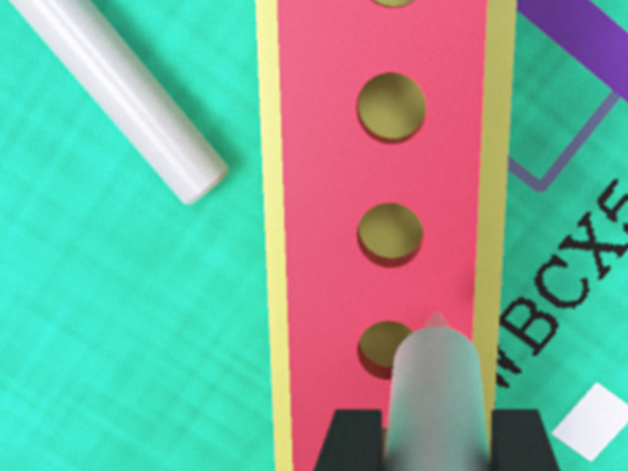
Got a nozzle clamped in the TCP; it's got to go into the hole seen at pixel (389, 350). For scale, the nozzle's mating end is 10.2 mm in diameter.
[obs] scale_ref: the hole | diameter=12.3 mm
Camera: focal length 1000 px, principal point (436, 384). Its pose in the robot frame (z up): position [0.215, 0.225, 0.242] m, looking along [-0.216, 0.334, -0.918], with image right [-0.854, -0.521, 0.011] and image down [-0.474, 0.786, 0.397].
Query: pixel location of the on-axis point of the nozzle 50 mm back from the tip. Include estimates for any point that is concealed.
(436, 447)
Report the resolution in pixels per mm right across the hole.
5.2
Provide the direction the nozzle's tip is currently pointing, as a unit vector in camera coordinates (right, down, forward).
[0.00, -0.41, 0.91]
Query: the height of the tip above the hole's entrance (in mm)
10 mm
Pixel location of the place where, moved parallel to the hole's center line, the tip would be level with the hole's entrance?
(436, 298)
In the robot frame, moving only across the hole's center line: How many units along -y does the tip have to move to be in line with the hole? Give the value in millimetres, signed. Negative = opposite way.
-14
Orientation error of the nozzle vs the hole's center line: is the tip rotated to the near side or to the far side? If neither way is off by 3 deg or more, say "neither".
neither
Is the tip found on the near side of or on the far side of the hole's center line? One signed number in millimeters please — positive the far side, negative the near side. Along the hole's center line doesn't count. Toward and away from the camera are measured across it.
-11
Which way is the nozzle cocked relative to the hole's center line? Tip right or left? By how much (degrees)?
right, 1 deg
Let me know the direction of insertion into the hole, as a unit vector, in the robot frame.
[0.00, 0.00, -1.00]
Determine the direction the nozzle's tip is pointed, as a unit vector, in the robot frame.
[0.00, -0.02, -1.00]
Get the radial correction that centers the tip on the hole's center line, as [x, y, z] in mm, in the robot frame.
[2.3, 13.5, 0.0]
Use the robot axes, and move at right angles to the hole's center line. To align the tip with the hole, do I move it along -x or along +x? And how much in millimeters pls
+x, 2 mm
